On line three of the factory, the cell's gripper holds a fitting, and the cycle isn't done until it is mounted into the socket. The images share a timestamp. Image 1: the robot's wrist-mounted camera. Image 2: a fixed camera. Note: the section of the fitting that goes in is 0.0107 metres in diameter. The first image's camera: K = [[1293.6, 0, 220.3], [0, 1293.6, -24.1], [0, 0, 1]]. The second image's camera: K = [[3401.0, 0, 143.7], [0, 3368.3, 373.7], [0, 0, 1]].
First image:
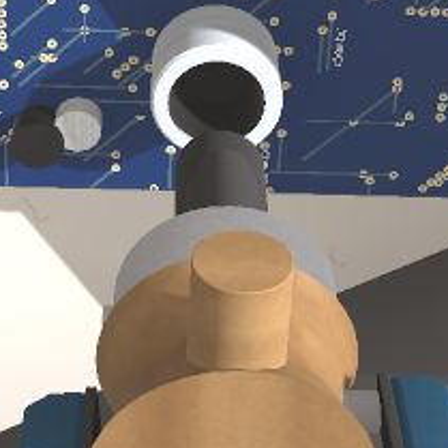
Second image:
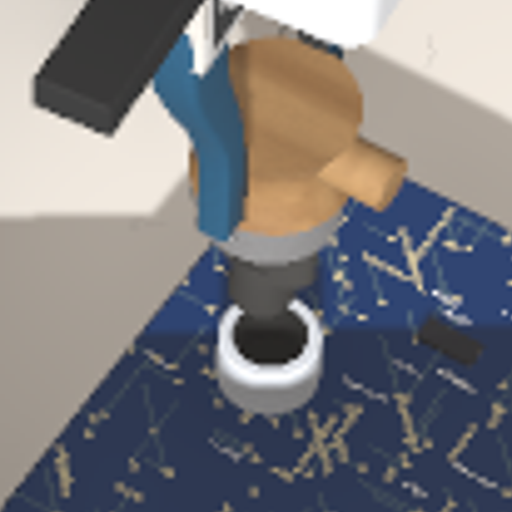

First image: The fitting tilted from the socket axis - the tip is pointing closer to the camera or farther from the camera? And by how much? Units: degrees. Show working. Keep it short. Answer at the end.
If it were straight, the fitting would be seen about 35° from end-on
It's seen about 33° from end-on
Its back end leans 35 - 33 = 2° closer to the camera, so its tip points farther from the camera
Answer: farther, 2 degrees
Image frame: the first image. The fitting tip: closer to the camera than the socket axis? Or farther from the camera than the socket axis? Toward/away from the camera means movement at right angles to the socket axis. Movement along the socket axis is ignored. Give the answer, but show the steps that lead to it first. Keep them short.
The first image: tip at [219, 166], socket at [216, 103]
The second image: tip at [262, 291], socket at [270, 334]
Let g be the gap along the axis, d the offset away from the first image's camera, and s the offset to the right in the first image
s ≈ 0.1 mm
In the first image it looks 7.6 mm out along the axis: 0.53 g + 0.85 d = 7.6
In the second image it looks -1.6 mm across the axis (right is positive): -0.9 d - 0.43 s = -1.6
Solving: g = 11.6 mm, d = 1.7 mm
Answer: farther
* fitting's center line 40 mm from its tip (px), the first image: [228, 404]
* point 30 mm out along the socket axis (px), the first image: [222, 251]
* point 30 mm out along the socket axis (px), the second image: [274, 228]
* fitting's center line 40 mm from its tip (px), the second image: [274, 144]
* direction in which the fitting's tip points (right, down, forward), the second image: [-0.02, 0.53, 0.85]
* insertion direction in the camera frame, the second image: [0.01, 0.54, 0.84]
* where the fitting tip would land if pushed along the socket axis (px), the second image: [260, 331]
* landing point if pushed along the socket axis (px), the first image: [217, 114]
